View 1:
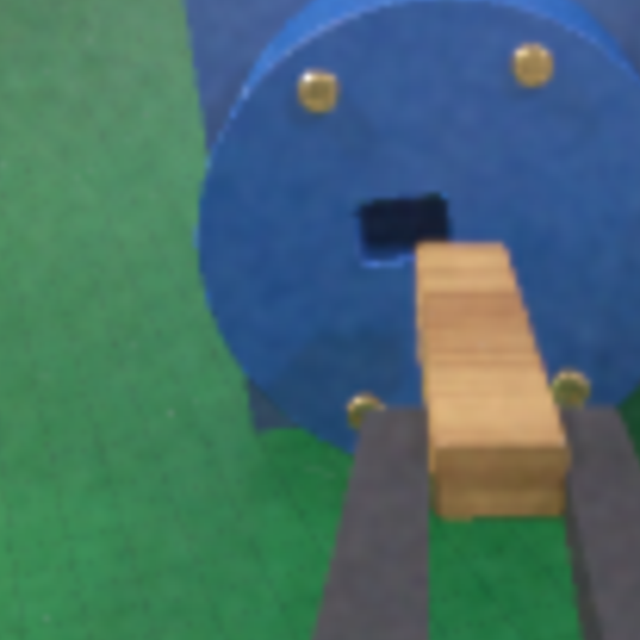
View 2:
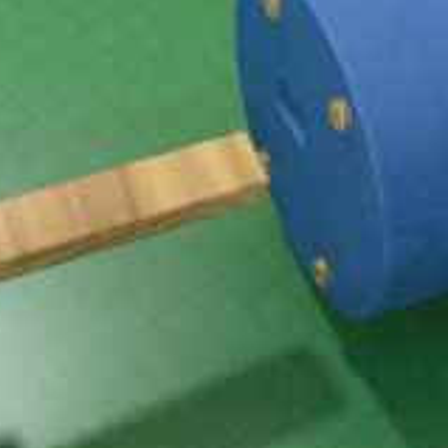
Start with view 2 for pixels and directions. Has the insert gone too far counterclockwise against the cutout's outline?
No

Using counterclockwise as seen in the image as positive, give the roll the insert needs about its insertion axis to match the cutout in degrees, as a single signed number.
7

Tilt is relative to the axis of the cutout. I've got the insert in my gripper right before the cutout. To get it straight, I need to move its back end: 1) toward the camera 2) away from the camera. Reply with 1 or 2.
2

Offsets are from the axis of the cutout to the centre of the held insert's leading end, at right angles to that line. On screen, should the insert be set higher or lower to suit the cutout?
higher
